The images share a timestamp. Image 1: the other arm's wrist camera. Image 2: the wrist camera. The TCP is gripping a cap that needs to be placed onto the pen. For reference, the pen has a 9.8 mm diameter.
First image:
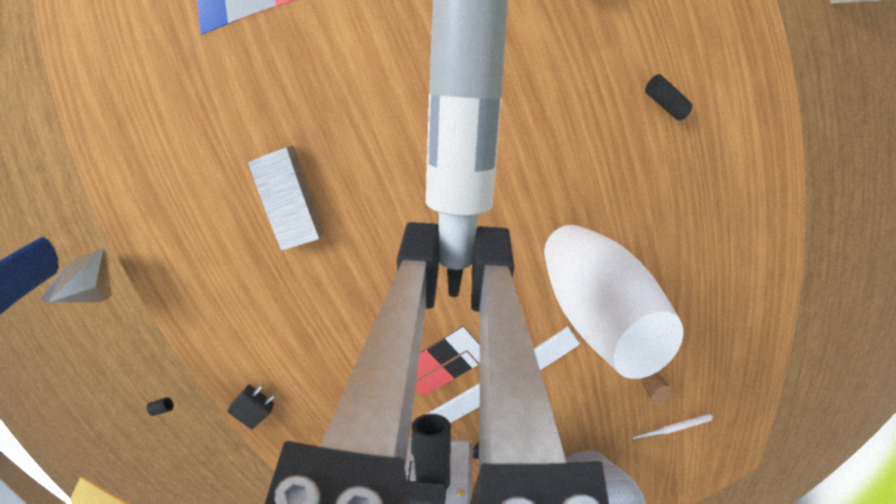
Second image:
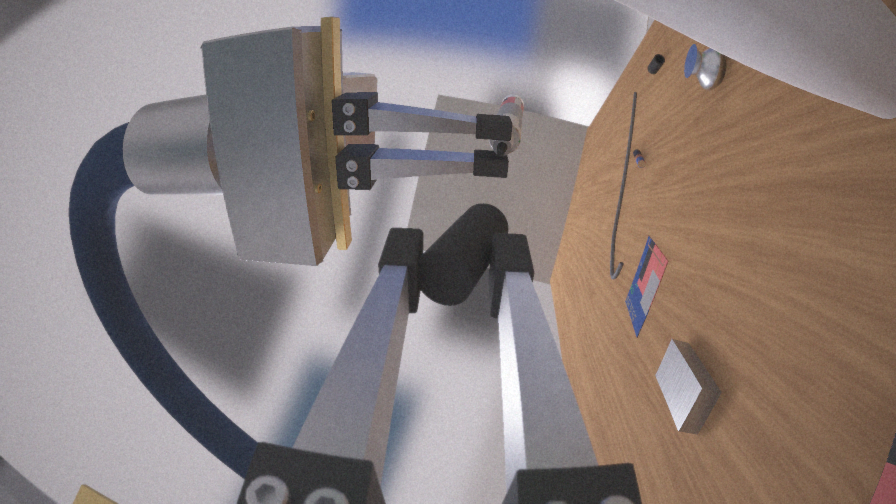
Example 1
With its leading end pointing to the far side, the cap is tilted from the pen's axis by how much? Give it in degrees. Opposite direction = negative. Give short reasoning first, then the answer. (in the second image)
Leading end at (485, 225)
30 mm back along its center line: (448, 272)
If it were straight, that would be at (471, 282)
The difference has a component of 2.7 px to the near side
At about 3.36 px/mm, that's 2.7 / 3.36 = 0.8 mm
Its tail end leans asin(0.8 / 30) = 2° that way, so its leading end points to the far side
=> 2
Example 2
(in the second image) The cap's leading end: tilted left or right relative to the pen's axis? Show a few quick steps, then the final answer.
Leading end at (485, 225)
30 mm back along its center line: (448, 272)
If it were straight, that would be at (471, 282)
The difference has a component of 25.0 px left
At about 4.16 px/mm, that's 25.0 / 4.16 = 6.0 mm
Its tail end leans asin(6.0 / 30) = 12° that way, so its leading end points right
=> Right
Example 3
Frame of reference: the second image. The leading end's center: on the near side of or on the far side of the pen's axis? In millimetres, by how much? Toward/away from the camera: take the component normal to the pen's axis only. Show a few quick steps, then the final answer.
The second image: leading end at (485, 225), pen at (500, 153)
The first image: leading end at (431, 425), pen at (453, 294)
Let g be the gap along the axis, d the offset away from the second image's camera, and s the offset to the right in the second image
s ≈ 1.1 mm
In the second image it looks 22.4 mm out along the axis: 0.29 g + 0.96 d - 0.01 s = 22.4
In the first image it looks 50.1 mm out along the axis: 0.83 g + 0.08 d - 0.55 s = 50.1
Solving: g = 60.6 mm, d = 5.0 mm
=> Far side, 5.0 mm
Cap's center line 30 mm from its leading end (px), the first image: (433, 476)
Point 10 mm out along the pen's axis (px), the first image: (451, 322)
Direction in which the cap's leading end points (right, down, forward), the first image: [0.00, -0.96, -0.28]
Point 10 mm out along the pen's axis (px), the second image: (498, 160)
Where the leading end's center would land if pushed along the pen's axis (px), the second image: (500, 164)
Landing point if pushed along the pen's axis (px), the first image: (435, 292)
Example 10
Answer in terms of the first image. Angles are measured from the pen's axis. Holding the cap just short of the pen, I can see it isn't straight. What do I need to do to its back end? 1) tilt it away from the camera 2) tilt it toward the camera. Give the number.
1
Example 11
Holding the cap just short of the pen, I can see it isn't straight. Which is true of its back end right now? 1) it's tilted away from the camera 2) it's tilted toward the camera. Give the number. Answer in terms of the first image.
2
